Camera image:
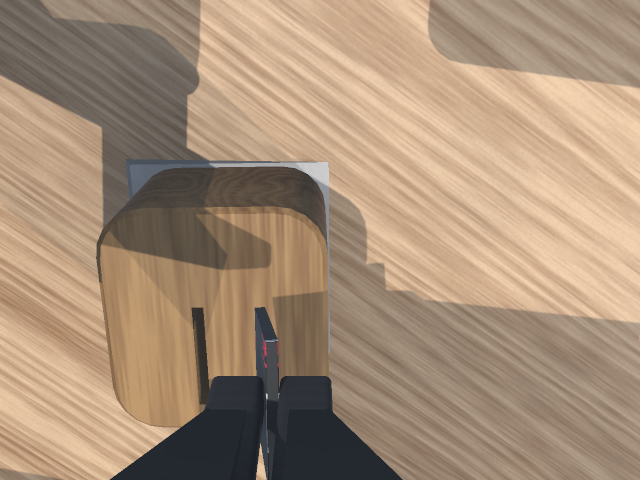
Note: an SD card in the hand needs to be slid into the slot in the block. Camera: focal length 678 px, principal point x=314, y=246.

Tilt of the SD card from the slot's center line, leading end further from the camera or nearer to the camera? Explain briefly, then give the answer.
Leading end at x=261, y=365
30 mm back along its center line: x=272, y=412
If it were straight, that would be at x=247, y=459
The difference has a component of 45.6 px nearer to the camera
At about 5.29 px/mm, that's 45.6 / 5.29 = 8.6 mm
Its back end leans asin(8.6 / 30) = 17° that way, so its leading end points further from the camera
=> Further

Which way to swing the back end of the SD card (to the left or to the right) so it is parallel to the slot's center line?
Left

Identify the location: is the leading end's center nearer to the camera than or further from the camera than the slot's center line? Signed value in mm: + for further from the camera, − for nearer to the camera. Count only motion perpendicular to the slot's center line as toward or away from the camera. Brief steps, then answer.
Leading end at x=261, y=365, slot at x=201, y=357
Gap along the axis ≈ 12.7 mm
Pushed straight in, it lands at x=265, y=336
Its miss has a component of 34.0 px nearer to the camera
Scale that way ≈ 4.0 px/mm
Offset = 34.0 / 4.0 = 8.5 mm
=> -8.5

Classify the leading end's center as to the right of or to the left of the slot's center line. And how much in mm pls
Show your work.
Leading end at x=261, y=365, slot at x=201, y=357
Gap along the axis ≈ 12.7 mm
Pushed straight in, it lands at x=265, y=336
Its miss has a component of 57.8 px to the right
Scale that way ≈ 4.52 px/mm
Offset = 57.8 / 4.52 = 12.8 mm
=> Right, 12.8 mm

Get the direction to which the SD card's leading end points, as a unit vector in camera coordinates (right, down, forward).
[-0.14, -0.08, 0.99]

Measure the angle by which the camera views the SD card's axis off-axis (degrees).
15°

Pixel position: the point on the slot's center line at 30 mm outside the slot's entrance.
x=175, y=438

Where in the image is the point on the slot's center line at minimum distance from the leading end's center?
x=191, y=387
